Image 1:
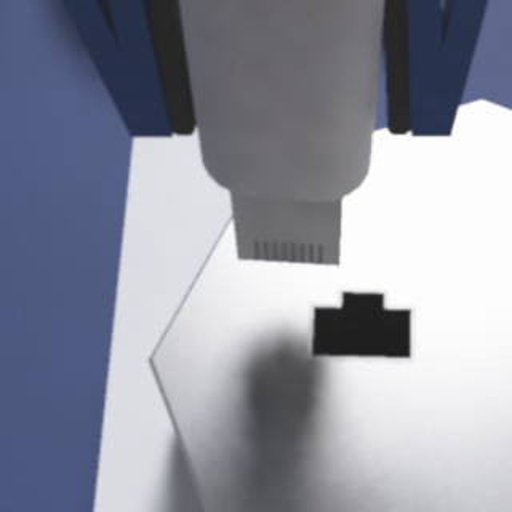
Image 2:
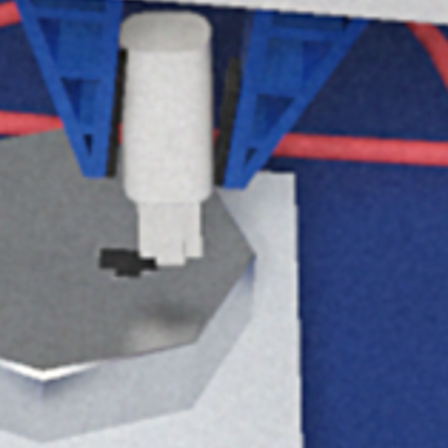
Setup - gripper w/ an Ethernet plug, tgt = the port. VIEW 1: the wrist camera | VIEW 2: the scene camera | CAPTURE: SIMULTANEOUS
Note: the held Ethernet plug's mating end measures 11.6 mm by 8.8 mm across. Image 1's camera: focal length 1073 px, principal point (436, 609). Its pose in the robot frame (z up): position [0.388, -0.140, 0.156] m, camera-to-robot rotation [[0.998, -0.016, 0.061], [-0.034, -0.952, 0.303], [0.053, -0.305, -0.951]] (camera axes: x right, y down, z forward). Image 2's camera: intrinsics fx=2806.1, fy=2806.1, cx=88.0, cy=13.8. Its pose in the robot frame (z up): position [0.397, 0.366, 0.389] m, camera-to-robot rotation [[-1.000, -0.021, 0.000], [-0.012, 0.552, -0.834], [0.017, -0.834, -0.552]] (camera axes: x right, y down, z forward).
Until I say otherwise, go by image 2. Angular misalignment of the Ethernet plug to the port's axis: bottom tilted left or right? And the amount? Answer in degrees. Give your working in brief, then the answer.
Bottom at (171, 246)
30 mm back along its center line: (167, 120)
If it were straight, that would be at (176, 120)
The difference has a component of 9.1 px left
At about 5.32 px/mm, that's 9.1 / 5.32 = 1.7 mm
Its tail end leans asin(1.7 / 30) = 3° that way, so its bottom points right
=> 3° right
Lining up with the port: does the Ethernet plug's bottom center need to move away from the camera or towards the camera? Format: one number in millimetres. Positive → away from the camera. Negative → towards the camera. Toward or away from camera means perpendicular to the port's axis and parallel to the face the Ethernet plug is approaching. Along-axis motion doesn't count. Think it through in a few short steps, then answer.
Image 2: bottom at (171, 246), port at (128, 259)
Image 1: bottom at (290, 240), port at (362, 332)
Let g be the gap along the axis, d the offset away from image 2's camera, and s the offset to the right in image 2
s ≈ 8.2 mm
In image 2 it looks 2.8 mm out along the axis: 0.78 g + 0.62 d - 0.01 s = 2.8
In image 1 it looks 10.2 mm out along the axis: 0.53 g - 0.85 d + 0.03 s = 10.2
Solving: g = 8.7 mm, d = -6.3 mm
=> 6.3
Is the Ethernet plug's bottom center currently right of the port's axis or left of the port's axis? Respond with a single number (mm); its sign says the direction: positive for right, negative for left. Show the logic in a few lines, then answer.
Bottom at (171, 246), port at (128, 259)
Gap along the axis ≈ 8.7 mm
Pushed straight in, it lands at (169, 281)
Its miss has a component of 41.5 px right
Scale that way ≈ 5.09 px/mm
Offset = 41.5 / 5.09 = 8.2 mm
=> 8.2
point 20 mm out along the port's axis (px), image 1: (359, 225)
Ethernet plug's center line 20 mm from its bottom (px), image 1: (286, 109)
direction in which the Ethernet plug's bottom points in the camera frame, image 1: [-0.11, 0.30, 0.95]
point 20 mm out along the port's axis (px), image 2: (131, 178)
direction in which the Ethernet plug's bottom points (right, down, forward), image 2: [0.04, 0.84, 0.55]
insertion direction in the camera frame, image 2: [-0.02, 0.83, 0.55]
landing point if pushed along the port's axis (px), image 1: (295, 285)
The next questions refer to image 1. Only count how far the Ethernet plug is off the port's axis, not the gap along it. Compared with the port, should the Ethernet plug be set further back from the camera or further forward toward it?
Further forward
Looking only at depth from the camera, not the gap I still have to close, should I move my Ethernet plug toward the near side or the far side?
Toward the near side.
